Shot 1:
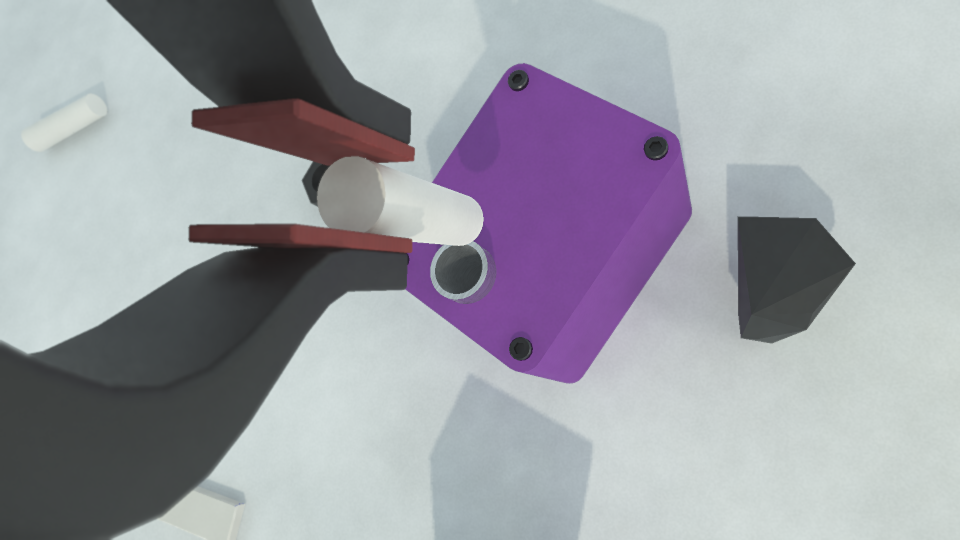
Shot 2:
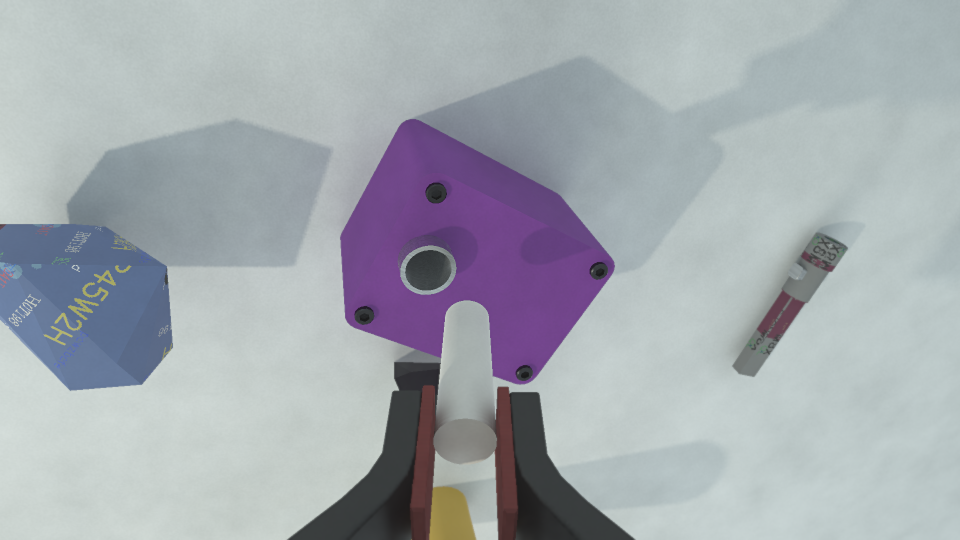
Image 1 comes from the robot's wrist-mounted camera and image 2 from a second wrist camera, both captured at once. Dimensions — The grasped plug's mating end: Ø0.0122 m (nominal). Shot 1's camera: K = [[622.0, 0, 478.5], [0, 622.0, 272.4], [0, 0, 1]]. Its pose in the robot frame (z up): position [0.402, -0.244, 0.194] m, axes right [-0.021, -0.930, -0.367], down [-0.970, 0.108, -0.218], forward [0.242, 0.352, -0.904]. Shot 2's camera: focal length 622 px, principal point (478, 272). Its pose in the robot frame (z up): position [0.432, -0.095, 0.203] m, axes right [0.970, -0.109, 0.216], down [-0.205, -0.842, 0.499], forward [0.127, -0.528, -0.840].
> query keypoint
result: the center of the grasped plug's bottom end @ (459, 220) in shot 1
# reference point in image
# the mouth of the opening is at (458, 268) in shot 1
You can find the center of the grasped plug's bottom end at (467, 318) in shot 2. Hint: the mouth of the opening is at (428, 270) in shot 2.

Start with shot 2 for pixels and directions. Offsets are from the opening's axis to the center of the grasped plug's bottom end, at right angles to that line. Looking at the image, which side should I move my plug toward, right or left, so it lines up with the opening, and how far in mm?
Left, 6 mm
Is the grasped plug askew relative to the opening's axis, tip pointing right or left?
right
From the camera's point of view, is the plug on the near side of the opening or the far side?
The far side.
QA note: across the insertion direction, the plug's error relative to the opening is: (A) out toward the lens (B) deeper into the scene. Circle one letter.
B
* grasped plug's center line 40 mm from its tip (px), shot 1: (362, 198)
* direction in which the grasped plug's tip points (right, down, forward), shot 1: [0.38, 0.01, 0.93]
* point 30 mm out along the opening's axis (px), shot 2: (447, 333)
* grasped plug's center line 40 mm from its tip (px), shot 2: (465, 429)
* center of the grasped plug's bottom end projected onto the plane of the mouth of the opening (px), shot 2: (455, 287)
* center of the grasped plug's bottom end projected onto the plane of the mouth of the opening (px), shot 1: (484, 239)
